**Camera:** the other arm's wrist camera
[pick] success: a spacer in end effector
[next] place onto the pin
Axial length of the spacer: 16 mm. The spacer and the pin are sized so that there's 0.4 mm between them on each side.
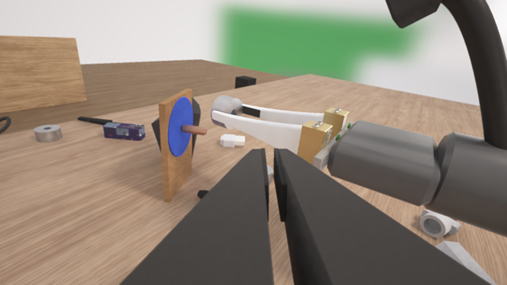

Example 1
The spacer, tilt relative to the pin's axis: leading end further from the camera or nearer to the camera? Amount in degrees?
Further, 24 degrees
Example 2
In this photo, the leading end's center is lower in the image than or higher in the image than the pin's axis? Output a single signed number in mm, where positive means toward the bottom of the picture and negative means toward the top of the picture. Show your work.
Leading end at [220, 110], pin at [206, 131]
Gap along the axis ≈ 15.3 mm
Pushed straight on, it lands at [206, 108]
Its miss has a component of 23.0 px toward the top of the picture
Scale that way ≈ 0.95 px/mm
Offset = 23.0 / 0.95 = 24.2 mm
=> -24.2
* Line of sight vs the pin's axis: 75 degrees
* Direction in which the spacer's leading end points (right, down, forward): [-0.84, -0.28, 0.47]
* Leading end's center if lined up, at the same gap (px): [220, 133]
